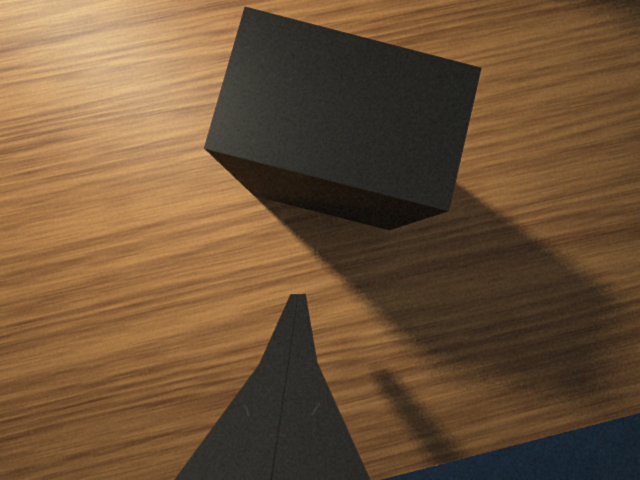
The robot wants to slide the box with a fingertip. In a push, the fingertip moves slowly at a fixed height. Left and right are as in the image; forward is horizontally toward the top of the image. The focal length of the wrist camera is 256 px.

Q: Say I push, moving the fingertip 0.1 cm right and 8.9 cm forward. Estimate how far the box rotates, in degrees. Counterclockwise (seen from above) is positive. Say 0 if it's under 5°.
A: -25

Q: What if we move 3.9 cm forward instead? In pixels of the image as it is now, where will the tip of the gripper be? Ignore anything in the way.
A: (298, 231)
